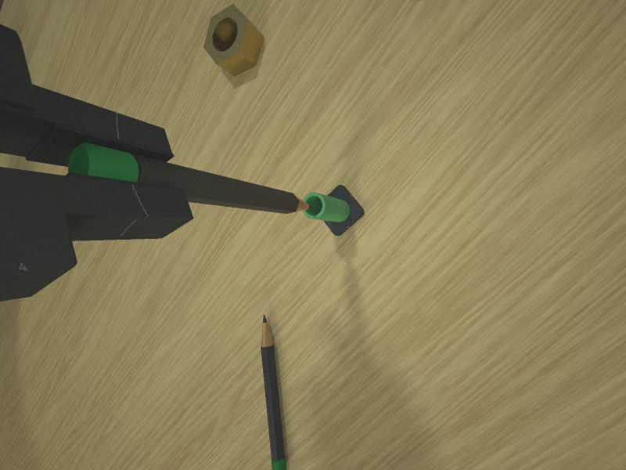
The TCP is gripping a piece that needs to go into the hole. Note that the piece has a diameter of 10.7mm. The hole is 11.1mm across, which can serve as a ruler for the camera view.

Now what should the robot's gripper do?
Move the piece 1.2 mm up in the image and 0.8 mm farther from the camera. Then push it straight in.
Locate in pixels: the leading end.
x=311, y=207
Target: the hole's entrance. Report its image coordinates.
x=313, y=205
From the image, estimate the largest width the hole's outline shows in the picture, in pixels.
20 px
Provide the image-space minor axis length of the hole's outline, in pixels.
17 px
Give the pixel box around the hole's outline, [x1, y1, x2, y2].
[304, 195, 321, 215]
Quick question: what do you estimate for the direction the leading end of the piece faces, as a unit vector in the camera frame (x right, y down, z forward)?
[0.45, 0.00, 0.89]
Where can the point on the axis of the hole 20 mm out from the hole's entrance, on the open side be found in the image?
x=295, y=202
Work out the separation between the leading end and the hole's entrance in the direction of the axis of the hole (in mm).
3.1 mm
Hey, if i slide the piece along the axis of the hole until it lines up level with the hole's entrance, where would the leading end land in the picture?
x=313, y=207
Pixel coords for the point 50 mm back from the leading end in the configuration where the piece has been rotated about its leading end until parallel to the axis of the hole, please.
x=255, y=197
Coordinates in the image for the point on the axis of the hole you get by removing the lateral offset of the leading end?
x=310, y=205
